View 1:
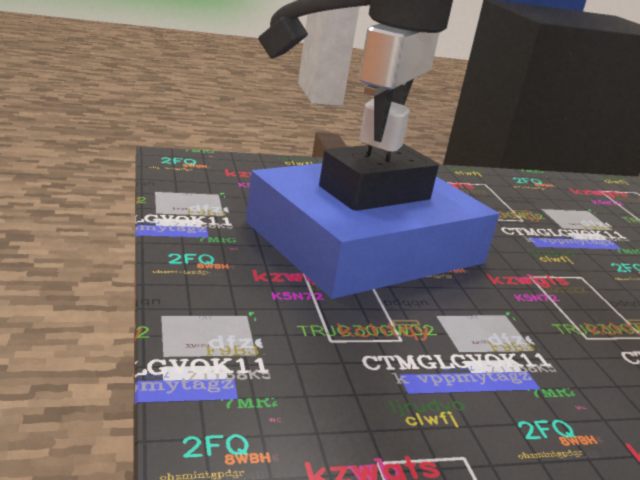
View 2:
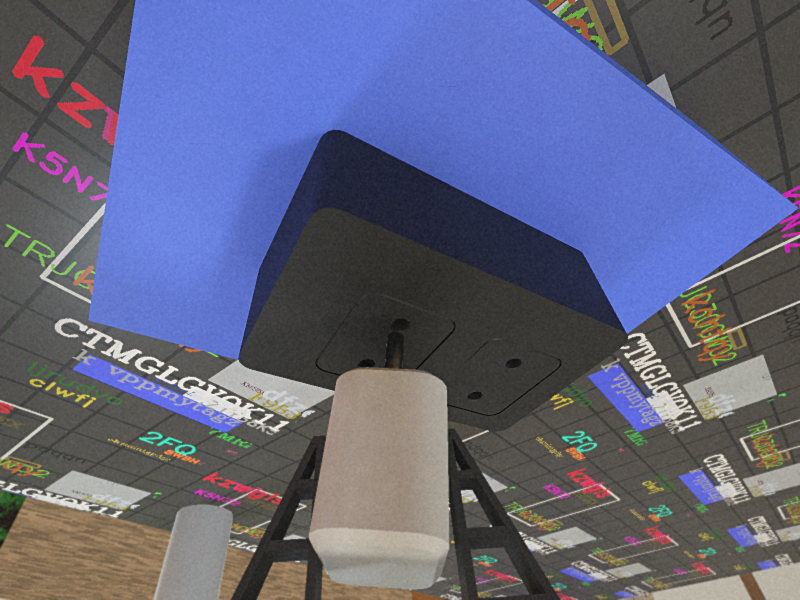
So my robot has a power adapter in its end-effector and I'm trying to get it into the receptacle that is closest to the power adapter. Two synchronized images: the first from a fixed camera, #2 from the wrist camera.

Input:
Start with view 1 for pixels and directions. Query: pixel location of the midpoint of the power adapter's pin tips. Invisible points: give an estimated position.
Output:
[377, 158]
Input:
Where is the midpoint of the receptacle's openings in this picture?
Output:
[373, 160]
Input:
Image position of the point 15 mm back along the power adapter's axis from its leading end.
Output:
[380, 143]
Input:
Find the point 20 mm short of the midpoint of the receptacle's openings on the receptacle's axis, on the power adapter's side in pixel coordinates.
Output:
[377, 139]
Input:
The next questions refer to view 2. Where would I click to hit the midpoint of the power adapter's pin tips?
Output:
[396, 357]
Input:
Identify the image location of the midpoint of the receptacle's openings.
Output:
[383, 346]
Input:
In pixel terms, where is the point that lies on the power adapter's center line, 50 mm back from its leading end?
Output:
[380, 558]
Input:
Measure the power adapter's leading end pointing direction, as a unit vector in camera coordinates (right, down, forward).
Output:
[0.06, -0.73, 0.68]
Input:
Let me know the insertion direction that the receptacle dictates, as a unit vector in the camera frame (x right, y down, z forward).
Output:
[-0.06, -0.71, 0.70]
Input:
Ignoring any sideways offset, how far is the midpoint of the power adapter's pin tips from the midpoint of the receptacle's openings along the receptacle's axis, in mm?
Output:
1.8 mm
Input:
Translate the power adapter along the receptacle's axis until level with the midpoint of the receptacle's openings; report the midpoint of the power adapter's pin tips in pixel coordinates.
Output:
[395, 352]
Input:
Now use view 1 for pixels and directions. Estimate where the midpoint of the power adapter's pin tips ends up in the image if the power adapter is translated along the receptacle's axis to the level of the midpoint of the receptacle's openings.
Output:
[377, 160]
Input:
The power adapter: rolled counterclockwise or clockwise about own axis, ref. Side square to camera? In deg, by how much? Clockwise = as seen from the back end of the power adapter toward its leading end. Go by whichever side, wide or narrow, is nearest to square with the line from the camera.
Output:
clockwise, 18°
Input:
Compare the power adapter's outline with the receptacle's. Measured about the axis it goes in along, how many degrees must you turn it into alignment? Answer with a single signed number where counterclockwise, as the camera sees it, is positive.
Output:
-30 degrees
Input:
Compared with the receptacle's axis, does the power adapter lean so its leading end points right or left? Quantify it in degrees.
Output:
0°
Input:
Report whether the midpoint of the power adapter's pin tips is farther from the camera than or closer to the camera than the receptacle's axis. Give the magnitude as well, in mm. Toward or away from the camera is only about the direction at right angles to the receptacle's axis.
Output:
farther, 2.4 mm
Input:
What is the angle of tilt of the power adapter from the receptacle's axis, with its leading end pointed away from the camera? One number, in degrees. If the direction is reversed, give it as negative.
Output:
7
